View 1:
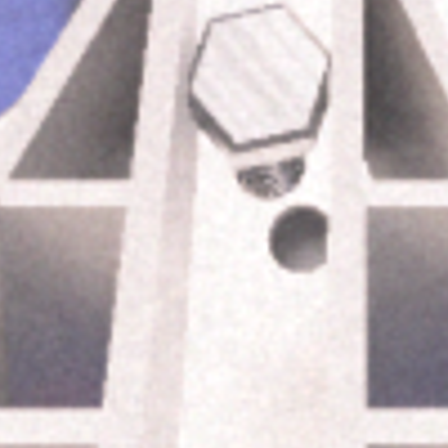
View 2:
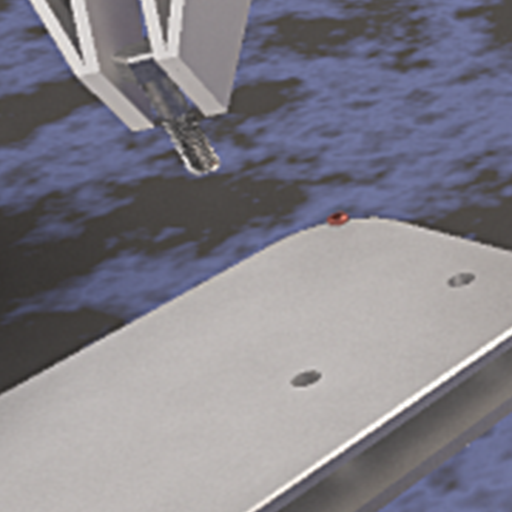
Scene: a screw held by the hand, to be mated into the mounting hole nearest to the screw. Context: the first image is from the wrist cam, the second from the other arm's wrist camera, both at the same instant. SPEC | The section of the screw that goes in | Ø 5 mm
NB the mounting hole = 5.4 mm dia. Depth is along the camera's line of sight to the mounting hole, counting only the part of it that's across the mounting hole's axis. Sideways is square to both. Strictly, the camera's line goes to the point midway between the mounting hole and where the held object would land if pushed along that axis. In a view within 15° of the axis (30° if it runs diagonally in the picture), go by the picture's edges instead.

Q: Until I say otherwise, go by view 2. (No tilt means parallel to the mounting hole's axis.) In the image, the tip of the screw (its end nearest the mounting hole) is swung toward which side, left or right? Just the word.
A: right
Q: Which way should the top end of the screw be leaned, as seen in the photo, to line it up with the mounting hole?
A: Right
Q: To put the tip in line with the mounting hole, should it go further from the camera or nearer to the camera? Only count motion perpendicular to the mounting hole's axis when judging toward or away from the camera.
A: nearer
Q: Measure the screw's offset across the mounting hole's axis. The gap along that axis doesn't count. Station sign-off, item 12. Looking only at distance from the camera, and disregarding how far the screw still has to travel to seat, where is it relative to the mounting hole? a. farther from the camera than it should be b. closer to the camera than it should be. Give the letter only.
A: a
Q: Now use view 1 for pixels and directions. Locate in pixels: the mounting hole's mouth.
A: (301, 238)
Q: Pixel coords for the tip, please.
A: (268, 162)
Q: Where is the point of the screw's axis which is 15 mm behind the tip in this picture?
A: (262, 106)
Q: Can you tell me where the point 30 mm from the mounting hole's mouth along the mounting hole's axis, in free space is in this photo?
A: (276, 155)
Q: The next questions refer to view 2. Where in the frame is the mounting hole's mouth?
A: (306, 378)
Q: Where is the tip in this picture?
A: (205, 167)
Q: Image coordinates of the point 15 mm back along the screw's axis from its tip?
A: (162, 89)
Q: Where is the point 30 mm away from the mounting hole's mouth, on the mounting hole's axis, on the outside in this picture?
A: (240, 243)
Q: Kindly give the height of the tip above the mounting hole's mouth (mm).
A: 44
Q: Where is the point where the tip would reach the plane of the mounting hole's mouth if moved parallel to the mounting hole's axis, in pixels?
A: (304, 369)
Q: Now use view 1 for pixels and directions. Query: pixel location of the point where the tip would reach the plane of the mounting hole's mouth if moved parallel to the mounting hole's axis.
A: (307, 282)
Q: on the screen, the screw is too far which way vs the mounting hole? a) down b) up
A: a
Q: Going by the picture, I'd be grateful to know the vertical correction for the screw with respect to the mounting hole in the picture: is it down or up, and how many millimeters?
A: Up, 3 mm
